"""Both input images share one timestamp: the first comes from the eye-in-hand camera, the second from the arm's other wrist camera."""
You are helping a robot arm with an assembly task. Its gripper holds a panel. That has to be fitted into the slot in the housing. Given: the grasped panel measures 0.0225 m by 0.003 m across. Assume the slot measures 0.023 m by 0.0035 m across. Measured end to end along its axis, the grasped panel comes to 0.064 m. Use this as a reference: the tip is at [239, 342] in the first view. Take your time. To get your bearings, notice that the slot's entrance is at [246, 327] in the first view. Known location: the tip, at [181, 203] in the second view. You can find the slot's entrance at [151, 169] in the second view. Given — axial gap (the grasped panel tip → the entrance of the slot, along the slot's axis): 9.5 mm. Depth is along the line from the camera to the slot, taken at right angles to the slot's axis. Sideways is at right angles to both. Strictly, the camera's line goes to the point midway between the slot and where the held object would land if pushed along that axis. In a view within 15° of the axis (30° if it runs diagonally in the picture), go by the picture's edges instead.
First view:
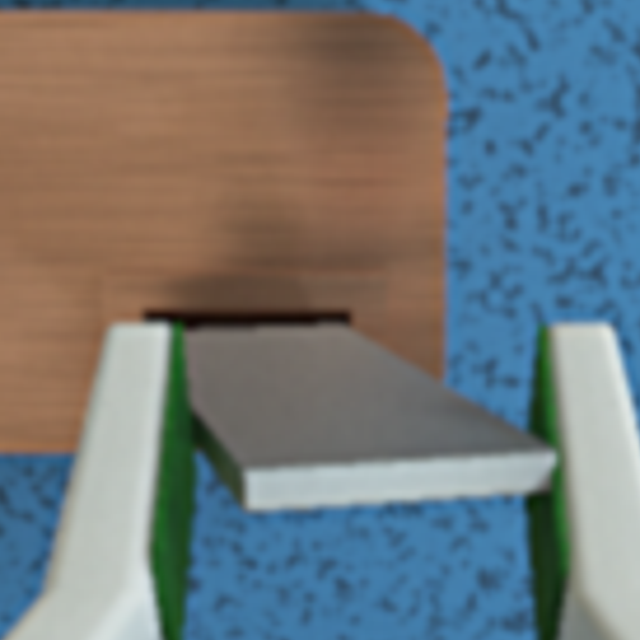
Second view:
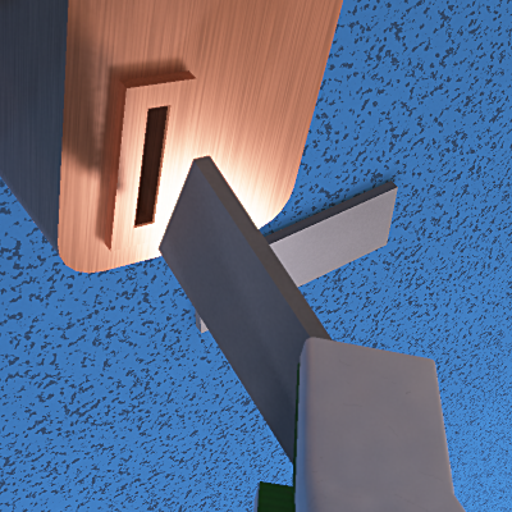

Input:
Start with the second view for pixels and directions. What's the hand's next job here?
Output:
Swing the panel's rear end 7.7° right and 12.1° to the near side, pivoting on its tip. Then push it straight in.
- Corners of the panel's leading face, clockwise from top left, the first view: [132, 332], [343, 324], [343, 352], [133, 361]
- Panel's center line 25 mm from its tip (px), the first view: [288, 383]
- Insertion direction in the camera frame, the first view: [0.00, -0.14, 0.99]
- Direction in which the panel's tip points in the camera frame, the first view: [-0.25, -0.11, 0.96]
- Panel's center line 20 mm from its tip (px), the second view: [245, 303]
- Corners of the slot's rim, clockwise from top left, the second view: [149, 109], [169, 106], [153, 222], [135, 226]
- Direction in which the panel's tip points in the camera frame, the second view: [-0.53, -0.81, 0.24]
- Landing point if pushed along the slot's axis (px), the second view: [151, 169]
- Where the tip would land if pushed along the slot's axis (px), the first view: [245, 327]

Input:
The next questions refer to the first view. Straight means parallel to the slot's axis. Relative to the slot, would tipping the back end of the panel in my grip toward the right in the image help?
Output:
No

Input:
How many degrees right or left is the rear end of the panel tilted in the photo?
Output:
14.2° right.
